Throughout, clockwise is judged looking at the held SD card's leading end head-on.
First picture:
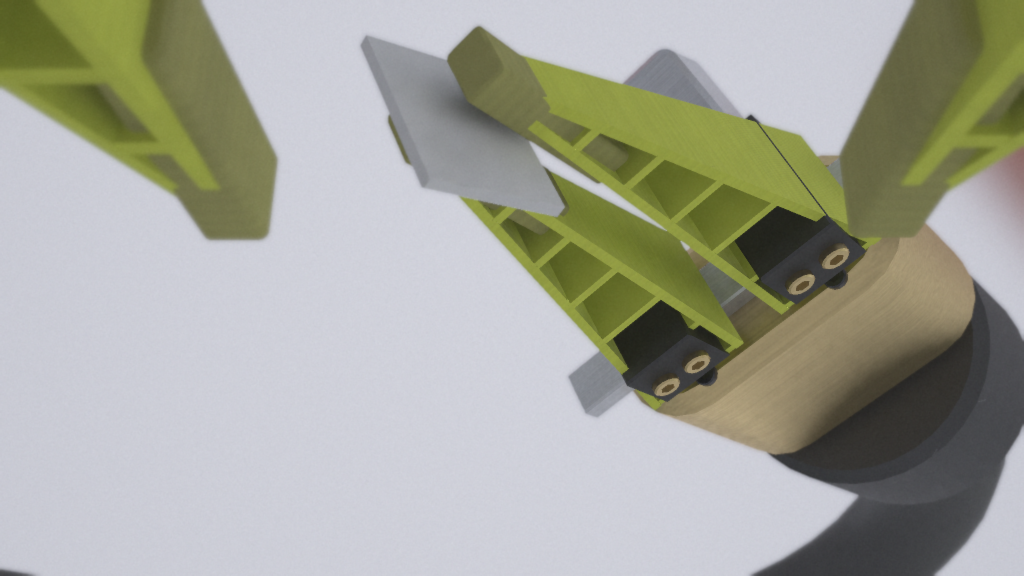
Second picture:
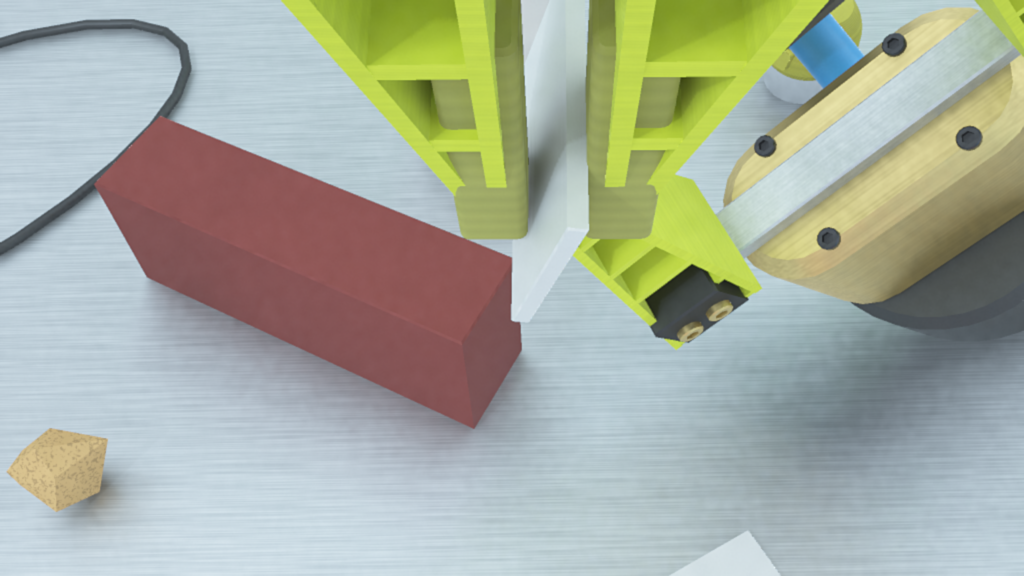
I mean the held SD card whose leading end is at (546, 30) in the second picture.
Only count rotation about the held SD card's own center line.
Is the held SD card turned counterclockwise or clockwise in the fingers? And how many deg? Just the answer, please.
counterclockwise, 15°
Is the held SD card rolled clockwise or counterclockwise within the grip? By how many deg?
counterclockwise, 15°
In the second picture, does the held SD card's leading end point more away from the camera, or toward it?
away
